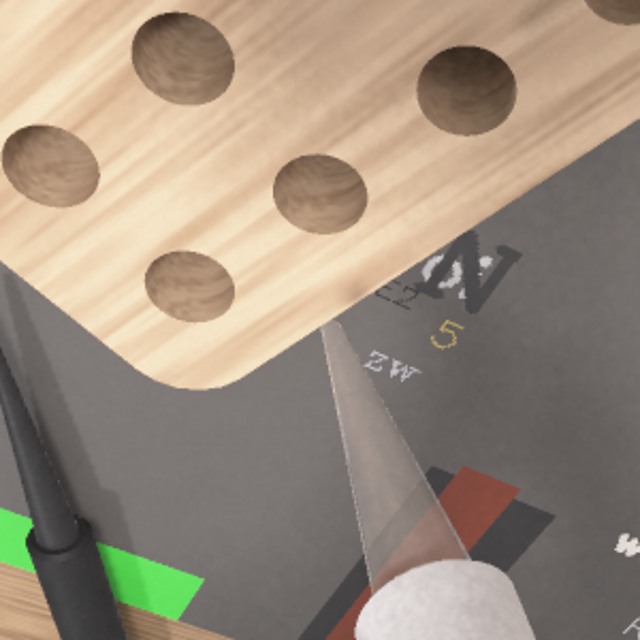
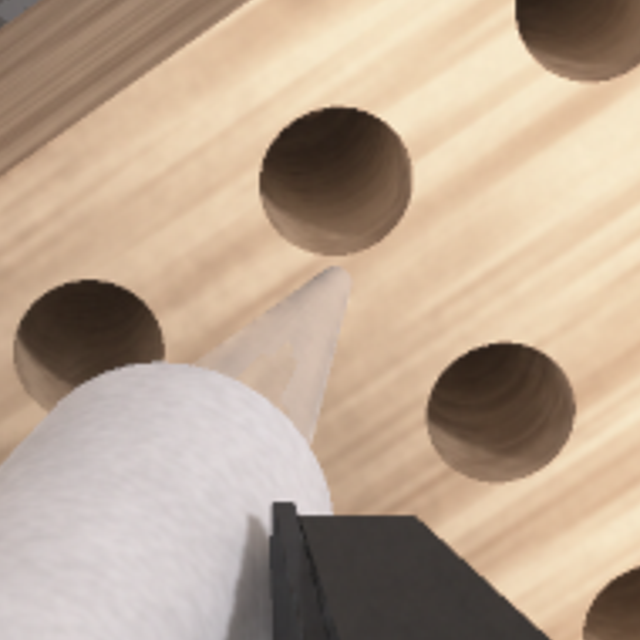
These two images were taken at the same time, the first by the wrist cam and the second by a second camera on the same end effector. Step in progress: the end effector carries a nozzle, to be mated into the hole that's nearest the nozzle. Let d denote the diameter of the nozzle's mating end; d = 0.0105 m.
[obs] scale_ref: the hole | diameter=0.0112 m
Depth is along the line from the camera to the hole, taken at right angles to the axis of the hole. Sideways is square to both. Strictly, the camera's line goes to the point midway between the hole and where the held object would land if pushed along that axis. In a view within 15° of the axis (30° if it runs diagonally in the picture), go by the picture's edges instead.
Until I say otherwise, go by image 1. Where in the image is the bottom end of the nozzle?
(330, 327)
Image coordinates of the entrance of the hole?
(320, 195)
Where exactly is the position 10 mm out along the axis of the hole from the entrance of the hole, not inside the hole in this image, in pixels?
(314, 247)
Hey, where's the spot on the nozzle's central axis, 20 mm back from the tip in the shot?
(376, 454)
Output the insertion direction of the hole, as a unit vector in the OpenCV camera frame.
[0.00, -0.76, 0.65]
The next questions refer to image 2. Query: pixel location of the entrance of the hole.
(336, 182)
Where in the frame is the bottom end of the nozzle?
(335, 282)
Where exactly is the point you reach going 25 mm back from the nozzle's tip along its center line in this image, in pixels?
(250, 405)
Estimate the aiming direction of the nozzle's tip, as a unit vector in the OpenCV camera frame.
[0.27, -0.27, 0.92]
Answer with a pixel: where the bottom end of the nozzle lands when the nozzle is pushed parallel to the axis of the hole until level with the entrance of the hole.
(297, 182)
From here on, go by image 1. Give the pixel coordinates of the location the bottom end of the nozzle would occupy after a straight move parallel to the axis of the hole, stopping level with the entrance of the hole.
(344, 194)
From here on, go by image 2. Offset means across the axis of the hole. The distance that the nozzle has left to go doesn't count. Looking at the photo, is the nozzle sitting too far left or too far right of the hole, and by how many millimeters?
Too far left, 2.6 mm
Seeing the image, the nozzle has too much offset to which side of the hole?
The left
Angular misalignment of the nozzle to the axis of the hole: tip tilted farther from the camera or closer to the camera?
Farther
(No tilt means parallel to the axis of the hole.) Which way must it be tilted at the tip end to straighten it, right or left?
left
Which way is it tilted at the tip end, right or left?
right
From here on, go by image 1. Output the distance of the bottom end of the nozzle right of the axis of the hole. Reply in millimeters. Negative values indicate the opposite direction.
+2.7
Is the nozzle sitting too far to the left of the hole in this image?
No
